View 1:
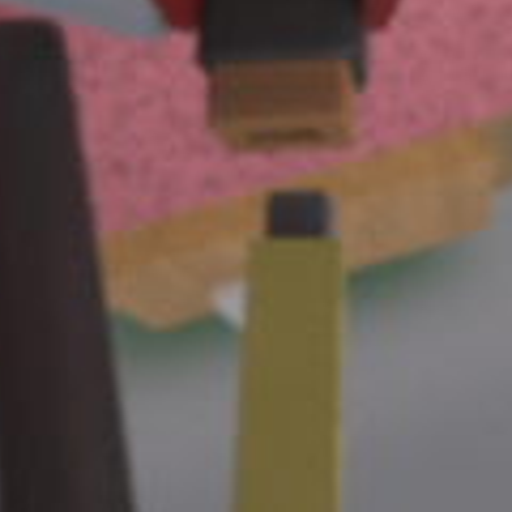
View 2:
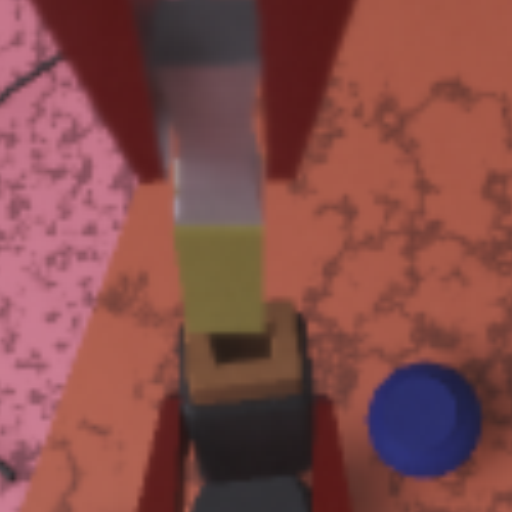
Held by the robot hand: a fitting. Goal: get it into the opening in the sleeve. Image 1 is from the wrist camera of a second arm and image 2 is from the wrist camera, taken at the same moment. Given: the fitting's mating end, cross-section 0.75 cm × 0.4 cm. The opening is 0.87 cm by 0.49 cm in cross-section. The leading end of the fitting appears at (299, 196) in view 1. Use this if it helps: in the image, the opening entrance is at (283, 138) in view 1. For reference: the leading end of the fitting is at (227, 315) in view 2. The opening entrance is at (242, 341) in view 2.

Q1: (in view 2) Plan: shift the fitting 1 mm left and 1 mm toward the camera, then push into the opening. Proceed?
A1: Not yet. That move goes the wrong way. Roll the fitting 6 degrees counterclockwise, as seen from its back end. Shift the fitting 1 mm right and 1 mm toward the camera. Then guide it straight in.
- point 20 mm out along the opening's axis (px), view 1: (281, 337)
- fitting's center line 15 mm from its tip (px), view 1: (293, 348)
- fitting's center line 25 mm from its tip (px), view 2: (221, 232)
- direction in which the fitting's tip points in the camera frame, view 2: [0.01, 0.54, 0.84]
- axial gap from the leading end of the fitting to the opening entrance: 6 mm
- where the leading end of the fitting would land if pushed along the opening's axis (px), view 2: (230, 333)
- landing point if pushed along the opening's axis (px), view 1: (299, 141)
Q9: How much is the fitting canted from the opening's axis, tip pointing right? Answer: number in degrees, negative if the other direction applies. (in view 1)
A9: 2
